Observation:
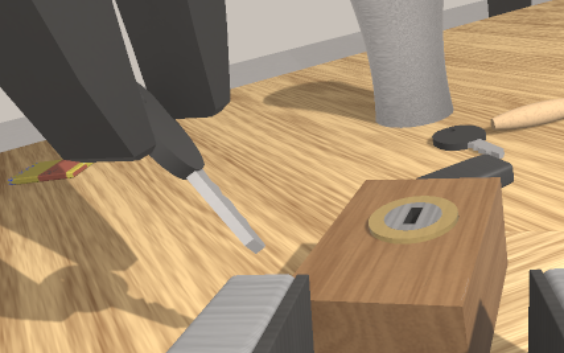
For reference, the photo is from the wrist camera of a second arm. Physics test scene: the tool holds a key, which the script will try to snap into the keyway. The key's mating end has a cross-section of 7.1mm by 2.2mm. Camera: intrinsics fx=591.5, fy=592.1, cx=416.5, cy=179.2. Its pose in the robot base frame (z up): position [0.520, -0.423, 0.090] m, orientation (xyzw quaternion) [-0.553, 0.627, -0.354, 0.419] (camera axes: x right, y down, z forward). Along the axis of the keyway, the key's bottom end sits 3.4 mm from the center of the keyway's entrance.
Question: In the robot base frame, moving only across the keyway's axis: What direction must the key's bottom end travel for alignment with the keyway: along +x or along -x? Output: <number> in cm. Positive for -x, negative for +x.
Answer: -1.22

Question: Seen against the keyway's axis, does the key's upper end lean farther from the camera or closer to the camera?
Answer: Farther

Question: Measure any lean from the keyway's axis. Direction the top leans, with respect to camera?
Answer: Away from the camera.

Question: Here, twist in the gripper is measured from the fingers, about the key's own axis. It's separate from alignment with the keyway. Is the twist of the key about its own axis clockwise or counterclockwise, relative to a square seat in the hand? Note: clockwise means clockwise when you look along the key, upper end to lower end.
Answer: Counterclockwise

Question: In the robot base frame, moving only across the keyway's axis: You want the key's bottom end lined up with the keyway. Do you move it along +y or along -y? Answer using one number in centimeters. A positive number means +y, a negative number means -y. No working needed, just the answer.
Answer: -3.10

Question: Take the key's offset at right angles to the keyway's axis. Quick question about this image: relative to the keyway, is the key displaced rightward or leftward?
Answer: It's displaced leftward.

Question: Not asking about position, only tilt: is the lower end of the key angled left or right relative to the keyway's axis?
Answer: Right

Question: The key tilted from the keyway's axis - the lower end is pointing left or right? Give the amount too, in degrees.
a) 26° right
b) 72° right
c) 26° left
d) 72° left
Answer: a

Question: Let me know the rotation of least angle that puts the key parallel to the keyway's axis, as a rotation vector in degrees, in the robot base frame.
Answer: [29, -9, 0]

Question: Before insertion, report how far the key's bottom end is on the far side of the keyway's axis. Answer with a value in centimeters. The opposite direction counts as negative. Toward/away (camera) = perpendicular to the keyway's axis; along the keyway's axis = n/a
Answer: -0.65

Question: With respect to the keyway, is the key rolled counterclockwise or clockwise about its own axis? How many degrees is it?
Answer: 30° counterclockwise

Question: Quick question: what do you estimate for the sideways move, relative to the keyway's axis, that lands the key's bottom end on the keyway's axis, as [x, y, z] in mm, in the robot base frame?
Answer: [12.2, -31.0, 0.0]
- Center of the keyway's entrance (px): (413, 215)
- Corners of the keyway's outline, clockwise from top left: (411, 207), (423, 207), (414, 224), (402, 224)
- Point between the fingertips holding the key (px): (157, 134)
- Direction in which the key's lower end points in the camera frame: [0.59, 0.78, 0.20]
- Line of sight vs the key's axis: 82°
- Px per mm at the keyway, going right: 4.5
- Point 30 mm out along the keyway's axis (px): (392, 84)
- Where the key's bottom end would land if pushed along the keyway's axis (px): (264, 263)
